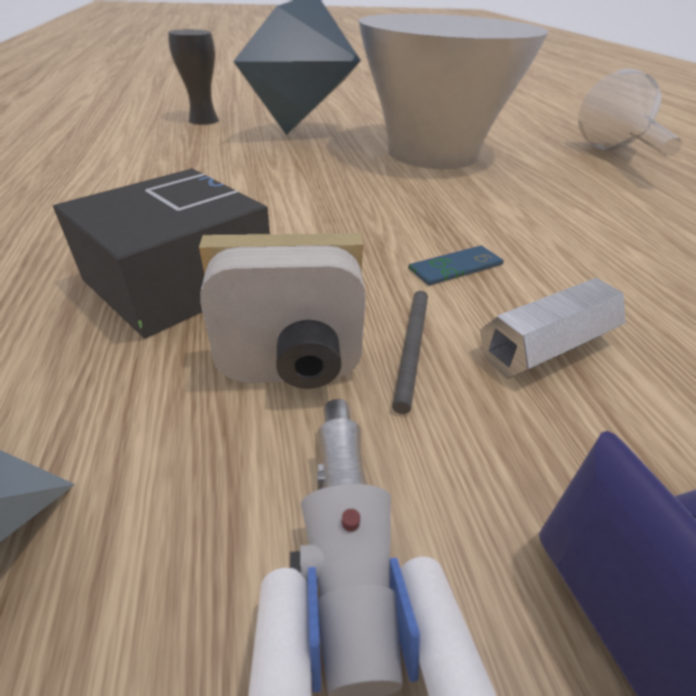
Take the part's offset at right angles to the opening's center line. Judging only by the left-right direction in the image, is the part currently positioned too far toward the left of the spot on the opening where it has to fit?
No
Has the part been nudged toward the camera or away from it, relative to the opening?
Away from it
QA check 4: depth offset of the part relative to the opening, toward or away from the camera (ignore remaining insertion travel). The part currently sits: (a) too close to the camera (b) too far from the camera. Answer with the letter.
b
